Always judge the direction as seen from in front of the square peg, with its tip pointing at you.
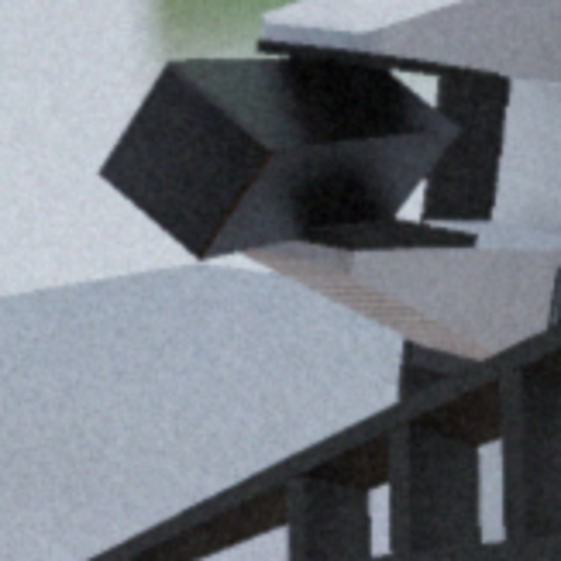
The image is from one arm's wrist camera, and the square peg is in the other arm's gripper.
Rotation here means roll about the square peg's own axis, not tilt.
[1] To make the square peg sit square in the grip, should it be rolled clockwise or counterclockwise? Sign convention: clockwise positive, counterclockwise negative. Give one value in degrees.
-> -31
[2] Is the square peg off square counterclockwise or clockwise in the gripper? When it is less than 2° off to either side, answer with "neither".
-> clockwise
